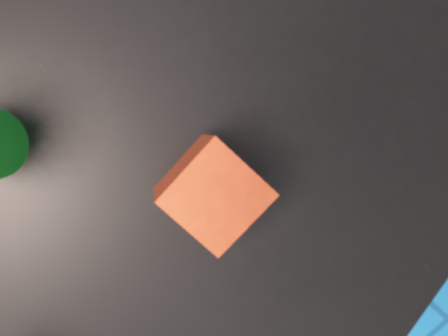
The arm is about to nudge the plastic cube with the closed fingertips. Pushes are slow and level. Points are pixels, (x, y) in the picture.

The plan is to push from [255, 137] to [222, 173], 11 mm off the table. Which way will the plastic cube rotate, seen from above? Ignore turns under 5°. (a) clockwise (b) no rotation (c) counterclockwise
b
